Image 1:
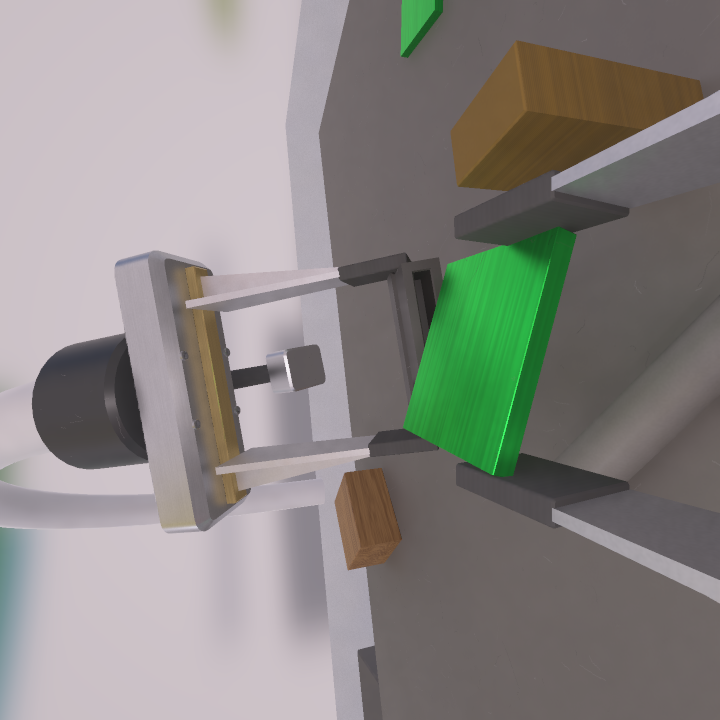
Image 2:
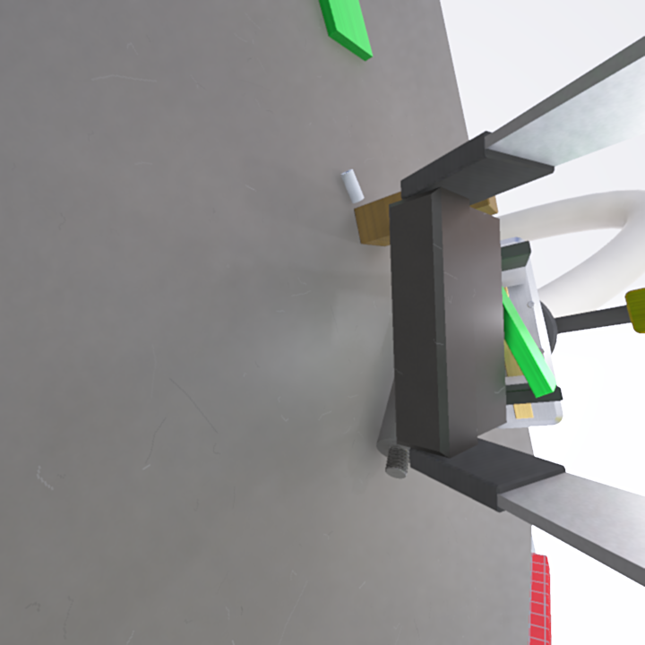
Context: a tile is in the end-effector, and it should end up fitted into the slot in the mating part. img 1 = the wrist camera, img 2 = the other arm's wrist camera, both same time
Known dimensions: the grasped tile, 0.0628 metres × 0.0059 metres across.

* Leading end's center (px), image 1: x=431, y=347
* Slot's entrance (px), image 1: x=435, y=350
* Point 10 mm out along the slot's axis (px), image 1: x=440, y=350
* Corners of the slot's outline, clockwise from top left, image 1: x=413, y=272, x=430, y=269, x=456, y=428, x=439, y=431
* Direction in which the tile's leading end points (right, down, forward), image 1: [-0.30, -0.05, 0.95]
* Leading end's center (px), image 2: x=501, y=316
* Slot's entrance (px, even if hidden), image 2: x=482, y=321
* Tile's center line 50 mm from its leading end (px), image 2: x=516, y=324
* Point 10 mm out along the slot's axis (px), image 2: x=494, y=320
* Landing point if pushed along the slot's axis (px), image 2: x=489, y=316
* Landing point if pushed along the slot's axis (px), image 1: x=427, y=347
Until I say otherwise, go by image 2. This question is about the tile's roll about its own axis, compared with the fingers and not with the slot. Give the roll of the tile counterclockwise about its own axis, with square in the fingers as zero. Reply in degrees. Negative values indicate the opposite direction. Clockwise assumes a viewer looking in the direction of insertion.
-16.3
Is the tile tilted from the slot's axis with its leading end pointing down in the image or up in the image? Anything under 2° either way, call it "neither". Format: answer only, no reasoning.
Up
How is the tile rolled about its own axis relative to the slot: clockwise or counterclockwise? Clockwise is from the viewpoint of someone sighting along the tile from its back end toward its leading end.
Clockwise
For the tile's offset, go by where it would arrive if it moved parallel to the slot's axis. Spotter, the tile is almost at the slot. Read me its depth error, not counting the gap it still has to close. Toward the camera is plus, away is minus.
+2.9 mm
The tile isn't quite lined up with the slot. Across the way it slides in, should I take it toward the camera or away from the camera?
away
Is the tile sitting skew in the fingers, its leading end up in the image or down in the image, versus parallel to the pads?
Up
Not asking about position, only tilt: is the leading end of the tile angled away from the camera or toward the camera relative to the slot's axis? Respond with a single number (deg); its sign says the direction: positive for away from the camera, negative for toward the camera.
-15.1
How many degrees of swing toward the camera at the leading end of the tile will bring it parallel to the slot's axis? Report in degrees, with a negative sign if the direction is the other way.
-15.1
